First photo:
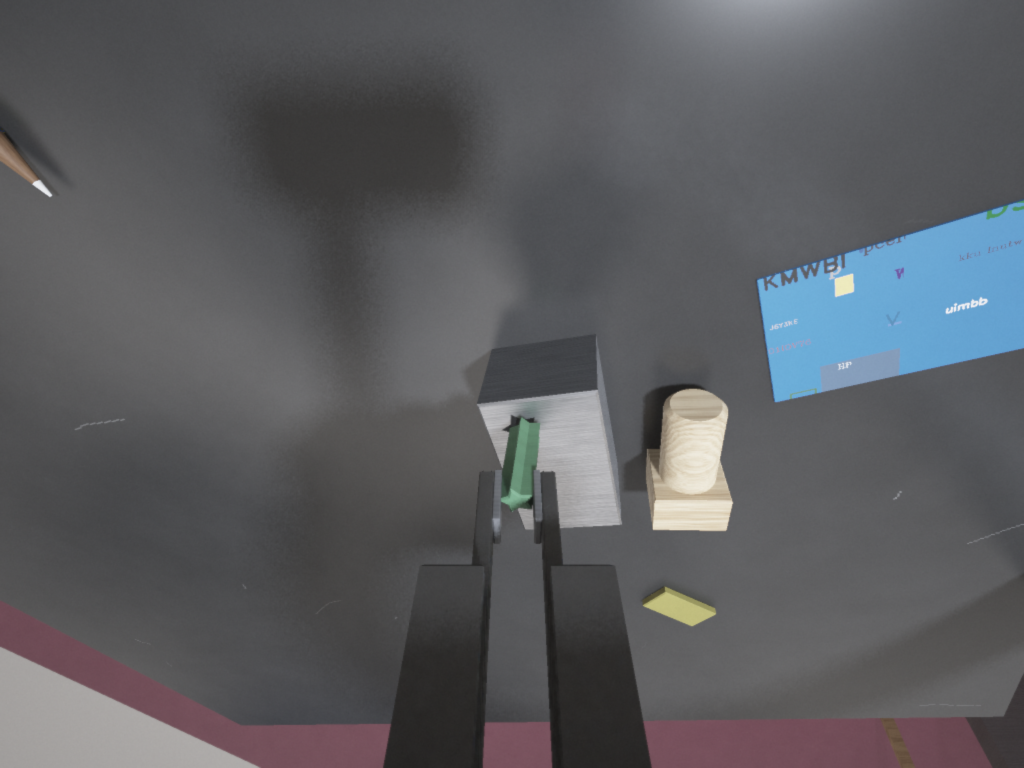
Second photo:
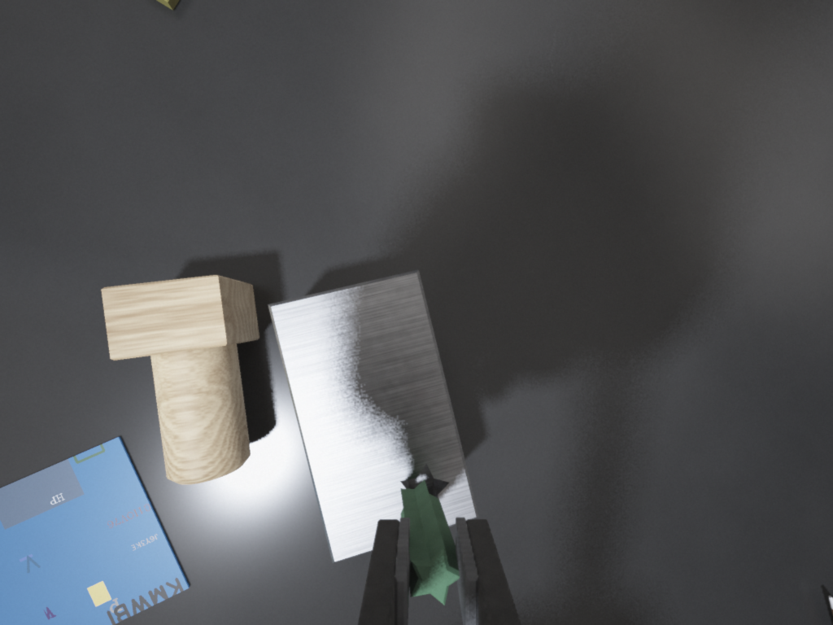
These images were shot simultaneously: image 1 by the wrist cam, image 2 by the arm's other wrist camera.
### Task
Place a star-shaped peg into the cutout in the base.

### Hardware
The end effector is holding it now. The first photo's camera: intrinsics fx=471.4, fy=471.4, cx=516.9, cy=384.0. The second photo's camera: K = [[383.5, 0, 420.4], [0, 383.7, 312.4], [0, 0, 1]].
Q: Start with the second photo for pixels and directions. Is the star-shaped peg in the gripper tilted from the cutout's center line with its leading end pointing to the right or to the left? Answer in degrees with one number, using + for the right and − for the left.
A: 0

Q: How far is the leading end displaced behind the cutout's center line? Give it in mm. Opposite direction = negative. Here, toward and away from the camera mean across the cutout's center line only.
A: +1.1

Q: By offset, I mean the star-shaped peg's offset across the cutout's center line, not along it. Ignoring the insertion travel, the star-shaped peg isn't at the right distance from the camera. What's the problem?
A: It's too far from the camera.

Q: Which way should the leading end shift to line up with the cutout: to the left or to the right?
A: right

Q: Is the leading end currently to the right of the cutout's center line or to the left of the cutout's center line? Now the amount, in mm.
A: 2.3 mm left

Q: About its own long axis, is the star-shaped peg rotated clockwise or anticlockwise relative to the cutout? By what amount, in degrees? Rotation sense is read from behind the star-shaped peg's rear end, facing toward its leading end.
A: 14° clockwise

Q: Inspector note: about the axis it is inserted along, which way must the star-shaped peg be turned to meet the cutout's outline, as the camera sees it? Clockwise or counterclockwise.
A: counterclockwise

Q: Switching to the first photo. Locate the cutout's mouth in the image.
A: (521, 428)

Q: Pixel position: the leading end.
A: (526, 428)

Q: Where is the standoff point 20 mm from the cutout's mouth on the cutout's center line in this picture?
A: (514, 473)

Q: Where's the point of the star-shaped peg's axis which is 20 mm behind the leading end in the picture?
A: (520, 474)

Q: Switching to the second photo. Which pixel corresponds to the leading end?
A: (417, 499)

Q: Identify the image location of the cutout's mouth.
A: (424, 490)

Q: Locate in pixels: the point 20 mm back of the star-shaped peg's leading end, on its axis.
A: (428, 544)

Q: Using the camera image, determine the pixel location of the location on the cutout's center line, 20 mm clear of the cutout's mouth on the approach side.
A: (436, 532)

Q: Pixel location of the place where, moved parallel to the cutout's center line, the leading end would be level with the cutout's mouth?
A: (417, 496)

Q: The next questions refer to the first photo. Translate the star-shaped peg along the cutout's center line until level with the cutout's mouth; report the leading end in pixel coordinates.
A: (527, 425)
